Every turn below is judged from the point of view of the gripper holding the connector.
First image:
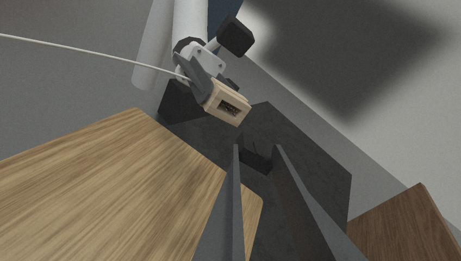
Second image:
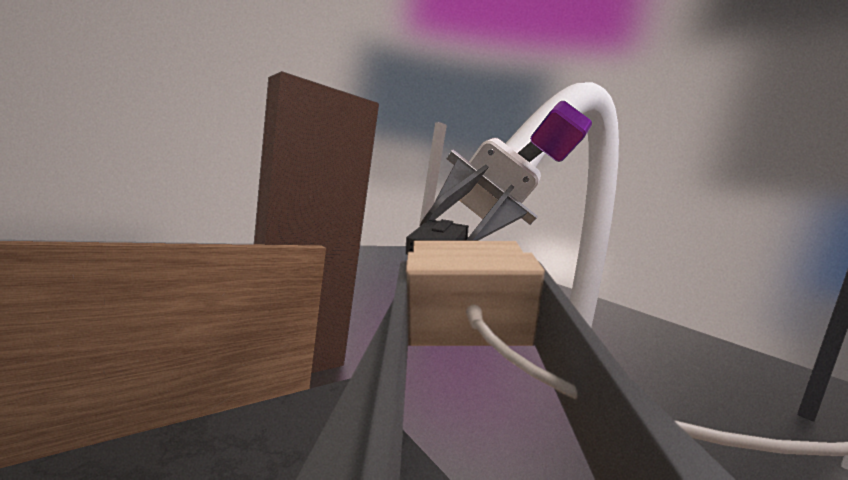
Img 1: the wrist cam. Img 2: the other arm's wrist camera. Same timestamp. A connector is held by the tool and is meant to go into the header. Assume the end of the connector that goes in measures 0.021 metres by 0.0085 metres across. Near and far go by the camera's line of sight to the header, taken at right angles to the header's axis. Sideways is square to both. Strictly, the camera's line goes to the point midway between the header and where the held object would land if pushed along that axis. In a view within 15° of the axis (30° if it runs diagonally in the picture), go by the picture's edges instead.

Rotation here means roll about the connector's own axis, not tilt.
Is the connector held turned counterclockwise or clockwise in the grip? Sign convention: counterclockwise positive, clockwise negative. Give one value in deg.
-32

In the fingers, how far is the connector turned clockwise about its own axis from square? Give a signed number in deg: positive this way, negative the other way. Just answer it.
32
